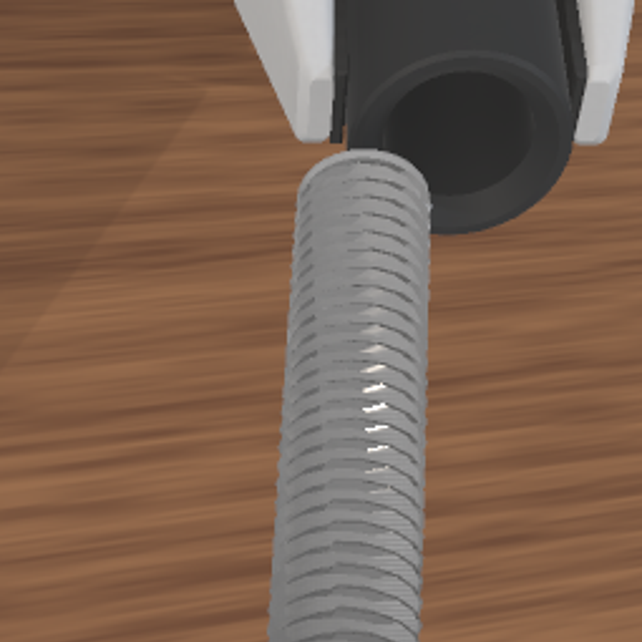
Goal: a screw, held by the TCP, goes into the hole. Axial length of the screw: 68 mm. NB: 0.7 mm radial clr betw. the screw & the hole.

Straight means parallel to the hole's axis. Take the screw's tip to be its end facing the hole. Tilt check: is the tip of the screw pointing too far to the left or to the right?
right
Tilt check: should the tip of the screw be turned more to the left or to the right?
left
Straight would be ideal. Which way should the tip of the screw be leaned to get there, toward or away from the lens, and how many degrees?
Away from the lens, 4.6°
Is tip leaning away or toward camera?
toward
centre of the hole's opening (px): [459, 150]
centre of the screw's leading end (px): [363, 196]
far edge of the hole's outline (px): [462, 209]
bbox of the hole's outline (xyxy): [383, 86, 536, 210]
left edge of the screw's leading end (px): [298, 200]
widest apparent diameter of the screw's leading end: 131 px
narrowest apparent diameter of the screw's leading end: 95 px
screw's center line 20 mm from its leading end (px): [355, 377]
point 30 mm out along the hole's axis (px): [483, 403]
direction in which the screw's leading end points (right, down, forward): [0.08, -0.90, 0.44]
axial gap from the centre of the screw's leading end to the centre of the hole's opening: 5 mm
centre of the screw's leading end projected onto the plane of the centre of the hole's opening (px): [361, 159]
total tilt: 6.3 degrees
